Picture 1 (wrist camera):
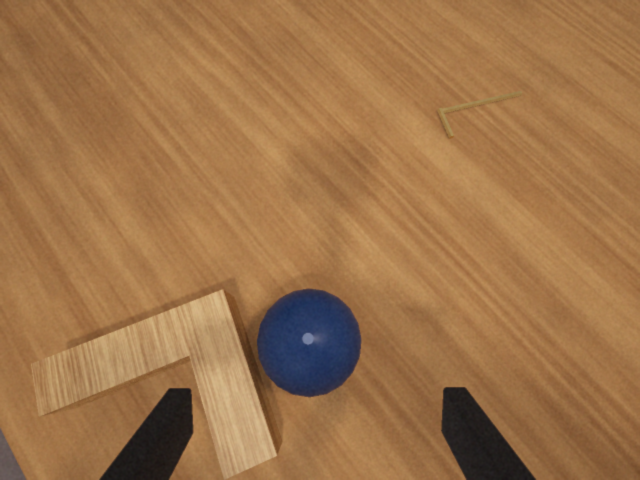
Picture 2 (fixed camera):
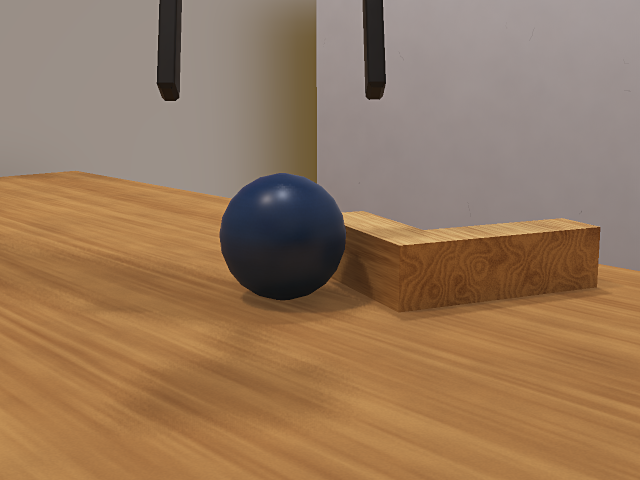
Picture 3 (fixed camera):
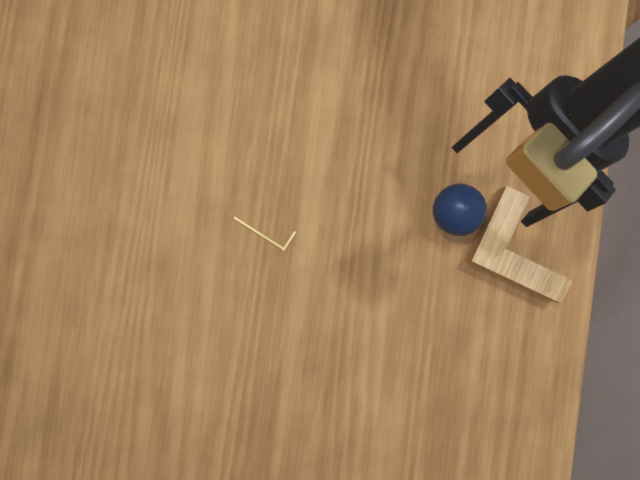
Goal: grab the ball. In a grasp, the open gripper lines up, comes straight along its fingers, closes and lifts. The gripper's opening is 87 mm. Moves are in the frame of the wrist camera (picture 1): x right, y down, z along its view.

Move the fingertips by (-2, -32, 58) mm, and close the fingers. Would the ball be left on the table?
Yes.

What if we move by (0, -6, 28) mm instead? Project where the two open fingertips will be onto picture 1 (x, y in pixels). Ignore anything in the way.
(218, 364) and (418, 364)

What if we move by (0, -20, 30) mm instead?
(219, 328) and (416, 328)

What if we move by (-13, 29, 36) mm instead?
(193, 434) and (384, 433)

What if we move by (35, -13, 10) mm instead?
(296, 362) and (523, 362)

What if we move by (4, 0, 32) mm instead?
(229, 374) and (425, 373)

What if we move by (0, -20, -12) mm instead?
(181, 364) and (452, 363)

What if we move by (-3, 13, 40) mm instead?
(218, 395) and (404, 394)
